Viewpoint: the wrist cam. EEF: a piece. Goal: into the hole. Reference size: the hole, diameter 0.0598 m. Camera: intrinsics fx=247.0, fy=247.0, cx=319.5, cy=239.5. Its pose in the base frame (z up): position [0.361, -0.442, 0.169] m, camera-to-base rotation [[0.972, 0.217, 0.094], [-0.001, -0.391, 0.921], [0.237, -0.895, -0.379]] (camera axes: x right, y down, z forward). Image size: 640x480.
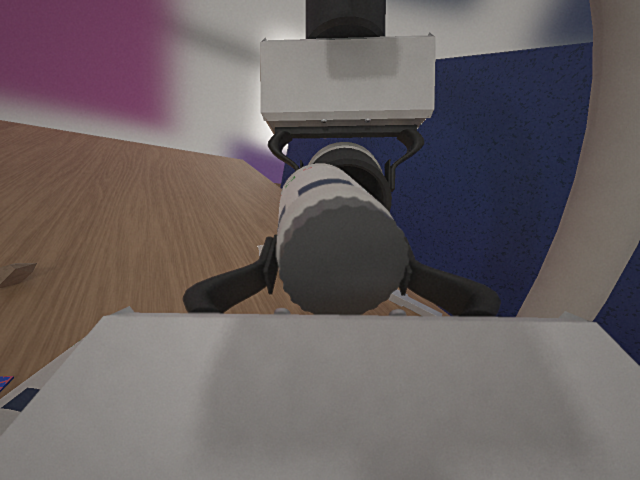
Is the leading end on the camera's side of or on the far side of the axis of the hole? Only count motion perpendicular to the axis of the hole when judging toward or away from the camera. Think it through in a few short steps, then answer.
Leading end at (318, 202), hole at (345, 204)
Gap along the axis ≈ 15.0 mm
Pushed straight in, it lands at (319, 195)
Its miss has a component of 10.7 px towards the camera
Scale that way ≈ 1.2 px/mm
Offset = 10.7 / 1.2 = 8.9 mm
=> Camera's side

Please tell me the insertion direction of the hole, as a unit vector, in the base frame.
[0.00, 0.99, 0.15]

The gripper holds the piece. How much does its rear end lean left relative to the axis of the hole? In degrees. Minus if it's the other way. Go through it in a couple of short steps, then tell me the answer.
Leading end at (318, 202)
50 mm back along its center line: (329, 230)
If it were straight, that would be at (315, 238)
The difference has a component of 15.0 px right
At about 1.83 px/mm, that's 15.0 / 1.83 = 8.2 mm
Its rear end leans asin(8.2 / 50) = 9° that way, so its leading end points left
=> -9

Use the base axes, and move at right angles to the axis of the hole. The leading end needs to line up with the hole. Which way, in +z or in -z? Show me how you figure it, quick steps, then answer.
Move right ≈ 20.1 mm, along [0.96, -0.04, 0.28]
Move away from the camera ≈ 8.9 mm, along [0.28, 0.14, -0.95]
z: 20.1 × 0.28 + 8.9 × -0.95 = -2.8 mm
=> -z

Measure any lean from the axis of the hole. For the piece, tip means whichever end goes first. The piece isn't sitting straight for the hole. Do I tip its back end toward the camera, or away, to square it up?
Away

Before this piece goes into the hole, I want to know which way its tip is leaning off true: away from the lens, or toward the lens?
Away from the lens

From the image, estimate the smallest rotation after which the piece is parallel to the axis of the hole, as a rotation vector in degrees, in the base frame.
[8, 1, -7]

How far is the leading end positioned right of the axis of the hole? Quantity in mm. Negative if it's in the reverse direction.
-20.1

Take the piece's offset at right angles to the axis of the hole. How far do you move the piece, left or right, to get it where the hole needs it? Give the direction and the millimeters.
20.1 mm right

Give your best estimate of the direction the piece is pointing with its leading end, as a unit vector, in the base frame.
[-0.13, 0.99, 0.02]

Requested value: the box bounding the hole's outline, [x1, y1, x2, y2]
[307, 167, 384, 237]

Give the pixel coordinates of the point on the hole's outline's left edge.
(307, 206)

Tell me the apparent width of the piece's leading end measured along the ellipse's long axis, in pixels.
71 px

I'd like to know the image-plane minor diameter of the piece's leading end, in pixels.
68 px

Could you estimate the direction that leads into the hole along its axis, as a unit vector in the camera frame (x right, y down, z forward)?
[0.03, -0.52, 0.85]

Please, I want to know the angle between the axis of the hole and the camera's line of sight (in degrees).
23°

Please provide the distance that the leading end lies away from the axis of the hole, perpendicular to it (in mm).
22.0 mm
